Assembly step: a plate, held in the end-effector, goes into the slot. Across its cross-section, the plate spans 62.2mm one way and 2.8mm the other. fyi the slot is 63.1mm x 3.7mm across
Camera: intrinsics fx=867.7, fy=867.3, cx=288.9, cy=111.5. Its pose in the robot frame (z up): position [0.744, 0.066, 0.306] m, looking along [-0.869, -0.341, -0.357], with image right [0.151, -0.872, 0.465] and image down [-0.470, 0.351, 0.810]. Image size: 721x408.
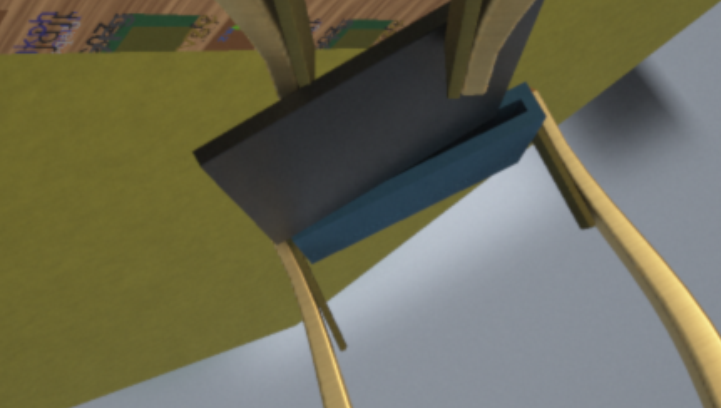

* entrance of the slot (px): x=410, y=160
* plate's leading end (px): x=384, y=175
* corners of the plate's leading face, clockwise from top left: x=271, y=235, x=489, y=106, x=496, y=116, x=277, y=245
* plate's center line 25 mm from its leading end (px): x=383, y=151
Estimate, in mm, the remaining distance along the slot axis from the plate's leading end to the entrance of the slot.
Hard to tell when looking along the axis: about 0 to 16 mm. A look from the side would help.
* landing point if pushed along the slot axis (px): x=384, y=177
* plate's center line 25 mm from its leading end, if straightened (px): x=383, y=151
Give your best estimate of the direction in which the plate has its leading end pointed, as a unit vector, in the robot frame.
[-0.94, -0.33, -0.06]
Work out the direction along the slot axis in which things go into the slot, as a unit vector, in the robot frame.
[-0.94, -0.33, -0.06]
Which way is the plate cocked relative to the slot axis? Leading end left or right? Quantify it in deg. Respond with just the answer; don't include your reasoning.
0°
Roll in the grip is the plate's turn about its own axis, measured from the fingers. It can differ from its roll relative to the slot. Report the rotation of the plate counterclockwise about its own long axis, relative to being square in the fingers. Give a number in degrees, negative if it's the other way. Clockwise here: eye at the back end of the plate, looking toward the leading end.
+30
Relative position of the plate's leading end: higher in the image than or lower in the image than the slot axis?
lower
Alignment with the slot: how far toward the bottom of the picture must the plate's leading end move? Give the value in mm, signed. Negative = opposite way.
-4.2
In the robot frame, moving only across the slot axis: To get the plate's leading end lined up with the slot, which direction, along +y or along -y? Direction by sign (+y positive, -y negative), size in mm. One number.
-7.4
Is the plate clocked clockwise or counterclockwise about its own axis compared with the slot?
counterclockwise
